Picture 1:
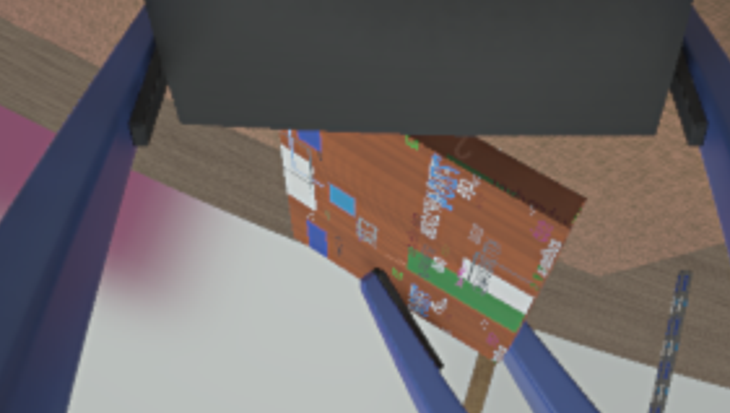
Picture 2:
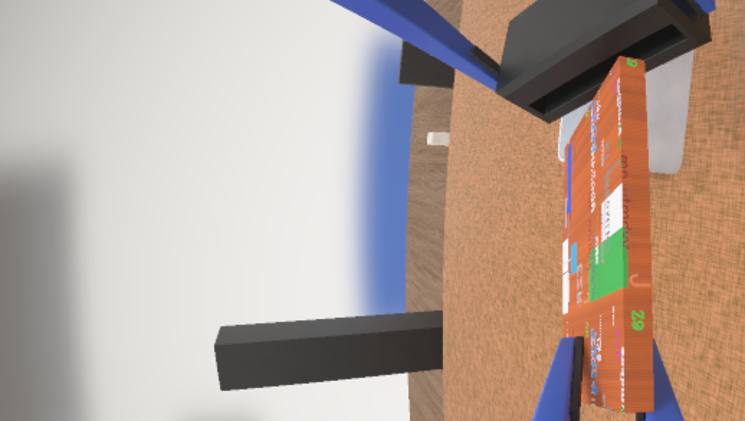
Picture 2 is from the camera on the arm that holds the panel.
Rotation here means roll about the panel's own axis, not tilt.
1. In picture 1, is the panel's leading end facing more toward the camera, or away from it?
Toward

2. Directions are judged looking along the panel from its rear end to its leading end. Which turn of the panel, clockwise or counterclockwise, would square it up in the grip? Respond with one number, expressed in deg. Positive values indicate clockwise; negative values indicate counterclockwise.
-17.4

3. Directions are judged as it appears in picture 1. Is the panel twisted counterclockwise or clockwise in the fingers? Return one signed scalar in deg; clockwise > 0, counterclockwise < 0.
-17.4

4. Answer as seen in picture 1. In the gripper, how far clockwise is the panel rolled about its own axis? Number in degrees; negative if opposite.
-17.4
